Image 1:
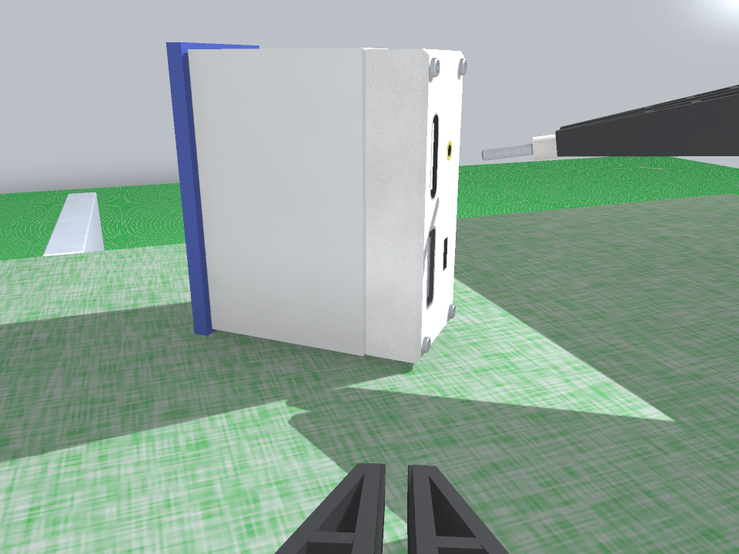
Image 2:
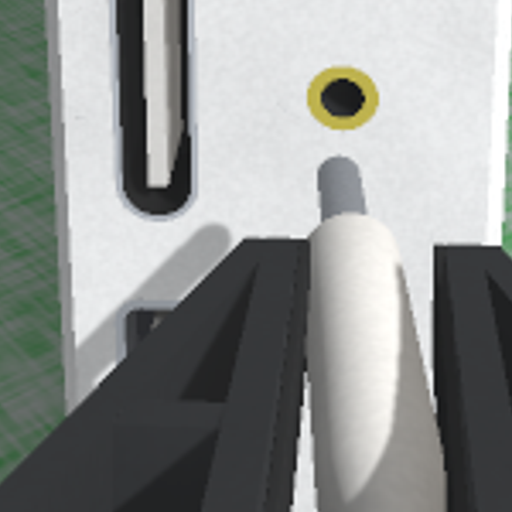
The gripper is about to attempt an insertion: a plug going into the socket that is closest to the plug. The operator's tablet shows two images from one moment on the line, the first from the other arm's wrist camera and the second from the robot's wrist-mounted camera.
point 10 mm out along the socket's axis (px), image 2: [339, 150]
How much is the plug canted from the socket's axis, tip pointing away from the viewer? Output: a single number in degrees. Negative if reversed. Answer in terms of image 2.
10
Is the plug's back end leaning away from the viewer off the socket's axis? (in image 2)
no
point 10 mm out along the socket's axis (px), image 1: [476, 151]
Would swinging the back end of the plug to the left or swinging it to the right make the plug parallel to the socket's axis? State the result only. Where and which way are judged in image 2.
left
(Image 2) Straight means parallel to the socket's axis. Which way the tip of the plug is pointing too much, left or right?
It points too much to the left.
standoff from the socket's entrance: 12.2 mm
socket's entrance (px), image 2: [342, 98]
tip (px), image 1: [482, 155]
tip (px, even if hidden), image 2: [338, 174]
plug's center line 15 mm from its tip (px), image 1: [524, 150]
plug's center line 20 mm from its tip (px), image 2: [351, 272]
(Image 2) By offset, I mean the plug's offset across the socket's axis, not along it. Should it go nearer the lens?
Yes
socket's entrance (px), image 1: [449, 150]
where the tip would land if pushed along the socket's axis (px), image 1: [449, 153]
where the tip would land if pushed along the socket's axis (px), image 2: [342, 108]
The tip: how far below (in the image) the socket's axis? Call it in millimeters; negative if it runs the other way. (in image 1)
1.1
